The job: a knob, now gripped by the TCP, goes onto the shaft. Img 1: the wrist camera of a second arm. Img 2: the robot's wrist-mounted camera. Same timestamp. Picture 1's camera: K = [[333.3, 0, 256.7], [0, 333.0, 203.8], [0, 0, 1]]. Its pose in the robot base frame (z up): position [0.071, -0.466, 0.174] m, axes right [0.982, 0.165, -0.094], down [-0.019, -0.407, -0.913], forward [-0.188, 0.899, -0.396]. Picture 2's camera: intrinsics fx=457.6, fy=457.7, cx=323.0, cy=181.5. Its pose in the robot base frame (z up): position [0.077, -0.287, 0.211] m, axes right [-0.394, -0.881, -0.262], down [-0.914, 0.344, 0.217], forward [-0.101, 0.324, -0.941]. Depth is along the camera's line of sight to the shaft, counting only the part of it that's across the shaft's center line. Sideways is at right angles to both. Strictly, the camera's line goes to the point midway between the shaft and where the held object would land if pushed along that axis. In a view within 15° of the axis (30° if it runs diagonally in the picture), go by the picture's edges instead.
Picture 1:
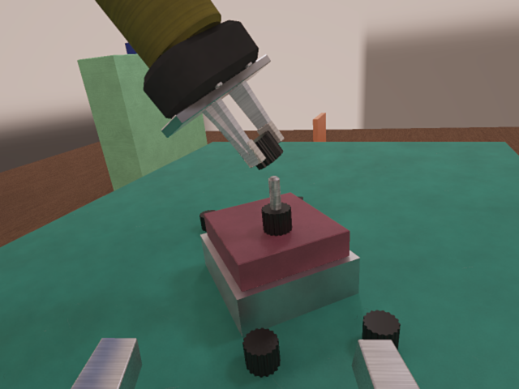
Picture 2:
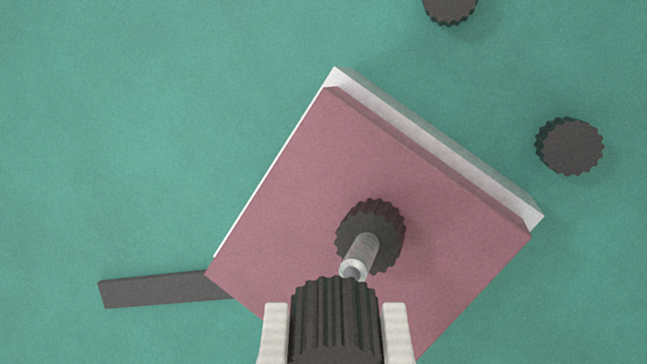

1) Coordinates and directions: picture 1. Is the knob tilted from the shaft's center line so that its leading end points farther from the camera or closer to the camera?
Closer

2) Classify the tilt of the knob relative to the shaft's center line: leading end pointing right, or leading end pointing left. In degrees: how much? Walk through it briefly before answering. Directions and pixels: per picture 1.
Leading end at [270, 160]
10 mm back along its center line: [262, 149]
If it were straight, that would be at [269, 146]
The difference has a component of 7.6 px left
At about 1.44 px/mm, that's 7.6 / 1.44 = 5.3 mm
Its back end leans asin(5.3 / 10) = 32° that way, so its leading end points right
=> 32° right

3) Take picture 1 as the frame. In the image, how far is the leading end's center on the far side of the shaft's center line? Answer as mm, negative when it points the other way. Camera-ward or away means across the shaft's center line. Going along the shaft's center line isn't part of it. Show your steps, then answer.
Picture 1: leading end at [270, 160], shaft at [273, 177]
Picture 2: leading end at [334, 301], shaft at [351, 274]
Let g be the gap along the axis, d the offset away from picture 1's camera, and s the offset to the right in picture 1
s ≈ -1.0 mm
In picture 1 it looks 11.8 mm out along the axis: 0.95 g + 0.32 d = 11.8
In picture 2 it looks 7.9 mm out along the axis: 0.45 g + 0.74 d - 0.5 s = 7.9
Solving: g = 11.4 mm, d = 3.1 mm
=> 3.1
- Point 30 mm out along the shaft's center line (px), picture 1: [270, 134]
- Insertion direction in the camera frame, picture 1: [0.09, 0.91, 0.40]
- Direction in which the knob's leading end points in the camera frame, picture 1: [0.60, 0.76, 0.25]
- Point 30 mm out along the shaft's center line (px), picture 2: [322, 332]
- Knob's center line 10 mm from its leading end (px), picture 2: [335, 338]
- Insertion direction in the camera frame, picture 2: [0.26, -0.22, 0.94]
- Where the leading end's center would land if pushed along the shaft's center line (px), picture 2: [344, 282]
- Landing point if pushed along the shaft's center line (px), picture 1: [272, 175]
